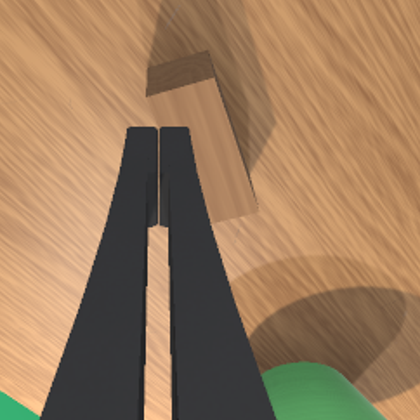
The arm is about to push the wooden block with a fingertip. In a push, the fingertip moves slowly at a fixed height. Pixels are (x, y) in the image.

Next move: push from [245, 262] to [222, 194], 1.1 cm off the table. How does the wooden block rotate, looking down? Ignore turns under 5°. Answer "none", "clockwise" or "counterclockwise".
none
